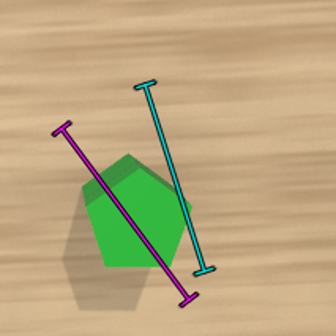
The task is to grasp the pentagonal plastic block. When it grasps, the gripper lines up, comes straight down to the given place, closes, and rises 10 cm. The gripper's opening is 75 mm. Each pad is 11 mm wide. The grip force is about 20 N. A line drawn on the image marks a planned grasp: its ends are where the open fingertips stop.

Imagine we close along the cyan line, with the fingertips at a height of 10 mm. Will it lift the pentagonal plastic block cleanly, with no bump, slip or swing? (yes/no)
no
